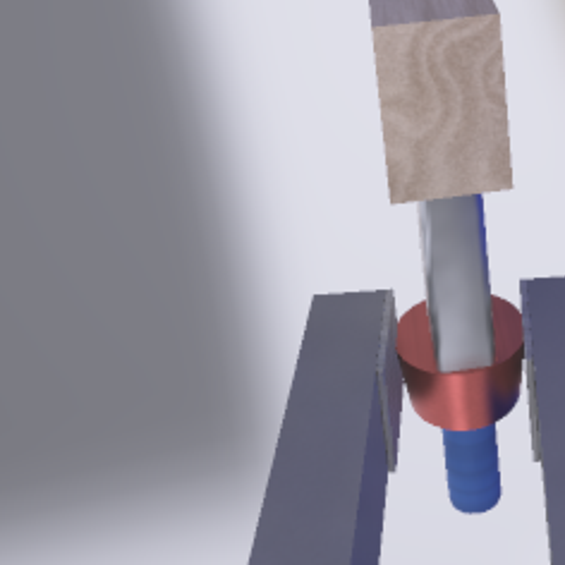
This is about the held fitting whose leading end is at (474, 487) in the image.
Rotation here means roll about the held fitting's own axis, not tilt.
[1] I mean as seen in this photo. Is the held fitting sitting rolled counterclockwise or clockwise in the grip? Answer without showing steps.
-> Counterclockwise
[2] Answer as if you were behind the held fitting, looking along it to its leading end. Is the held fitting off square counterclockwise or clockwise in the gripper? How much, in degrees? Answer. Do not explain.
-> 6.6 deg counterclockwise
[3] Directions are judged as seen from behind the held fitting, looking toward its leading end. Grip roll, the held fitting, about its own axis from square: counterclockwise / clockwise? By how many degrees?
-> 6.6 deg counterclockwise
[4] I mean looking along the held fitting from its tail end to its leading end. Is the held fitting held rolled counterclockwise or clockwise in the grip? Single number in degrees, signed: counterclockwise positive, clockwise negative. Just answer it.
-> +6.6
